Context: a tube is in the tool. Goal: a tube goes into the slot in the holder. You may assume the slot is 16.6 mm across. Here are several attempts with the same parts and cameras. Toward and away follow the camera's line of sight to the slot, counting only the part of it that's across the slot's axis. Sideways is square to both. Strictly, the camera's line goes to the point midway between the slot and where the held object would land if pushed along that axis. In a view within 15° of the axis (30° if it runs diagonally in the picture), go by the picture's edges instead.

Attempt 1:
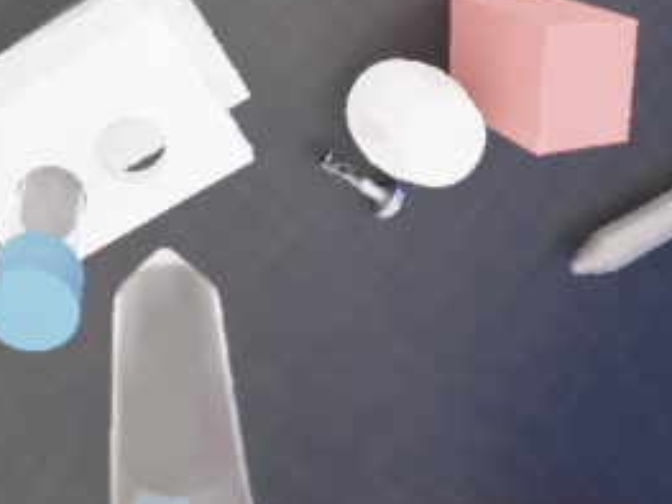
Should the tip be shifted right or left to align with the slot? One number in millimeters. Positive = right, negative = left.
-6
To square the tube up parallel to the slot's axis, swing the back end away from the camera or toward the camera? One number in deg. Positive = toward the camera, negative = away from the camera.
0
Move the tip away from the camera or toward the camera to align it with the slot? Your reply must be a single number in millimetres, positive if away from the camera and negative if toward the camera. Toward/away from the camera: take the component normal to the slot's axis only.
9

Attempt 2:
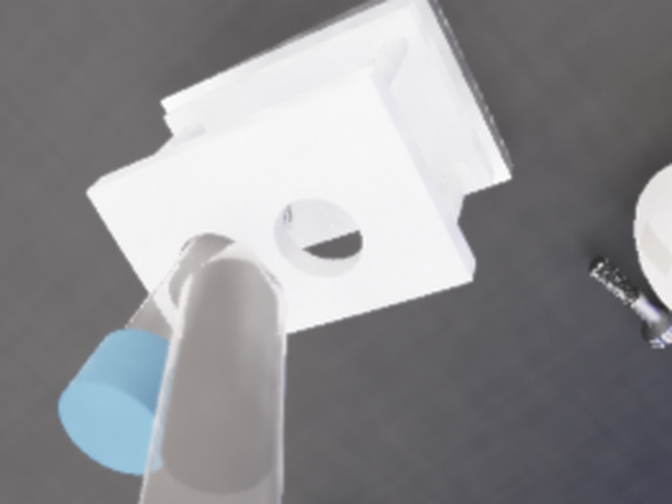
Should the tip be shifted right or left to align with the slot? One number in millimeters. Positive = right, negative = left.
10
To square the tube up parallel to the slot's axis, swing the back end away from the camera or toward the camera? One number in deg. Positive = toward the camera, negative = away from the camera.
-8
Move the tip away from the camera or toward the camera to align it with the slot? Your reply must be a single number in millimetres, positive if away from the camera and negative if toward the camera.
3

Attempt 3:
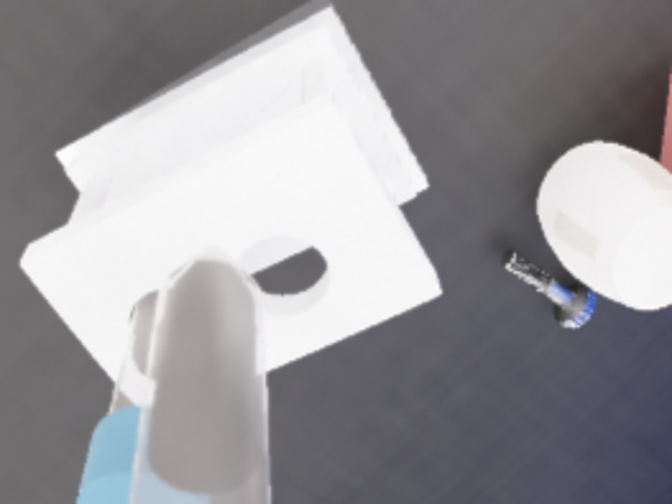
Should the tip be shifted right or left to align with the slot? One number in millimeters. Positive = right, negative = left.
12
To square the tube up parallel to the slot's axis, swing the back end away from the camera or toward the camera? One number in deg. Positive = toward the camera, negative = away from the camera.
0
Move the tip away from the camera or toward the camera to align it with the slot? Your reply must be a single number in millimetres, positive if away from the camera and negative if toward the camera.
9

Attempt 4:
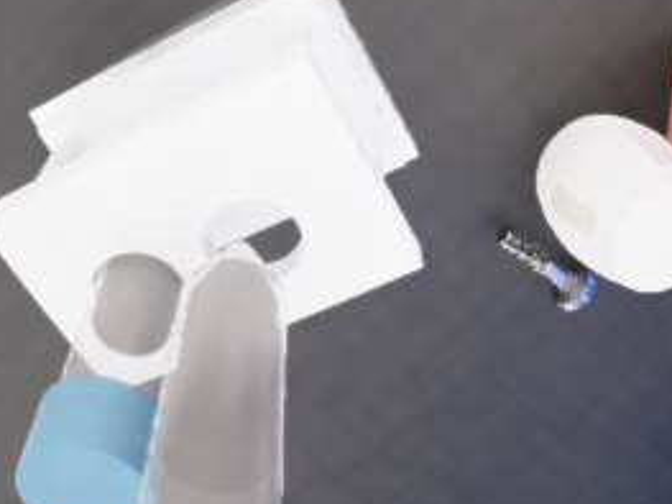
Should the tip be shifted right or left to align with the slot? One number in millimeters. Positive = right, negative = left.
2
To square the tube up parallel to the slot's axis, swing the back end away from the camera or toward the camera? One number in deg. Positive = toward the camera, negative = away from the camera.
-1

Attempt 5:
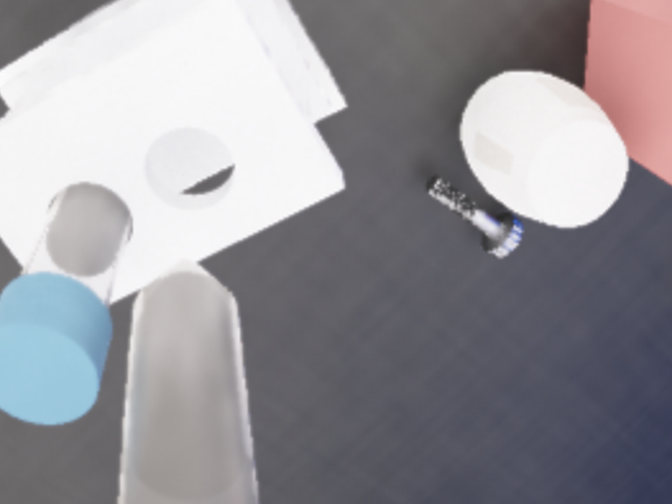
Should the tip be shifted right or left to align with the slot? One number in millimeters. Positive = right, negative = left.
-2
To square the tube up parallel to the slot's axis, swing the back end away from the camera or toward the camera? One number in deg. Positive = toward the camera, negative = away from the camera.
-3
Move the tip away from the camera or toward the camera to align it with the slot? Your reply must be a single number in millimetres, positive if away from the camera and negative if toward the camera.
-6
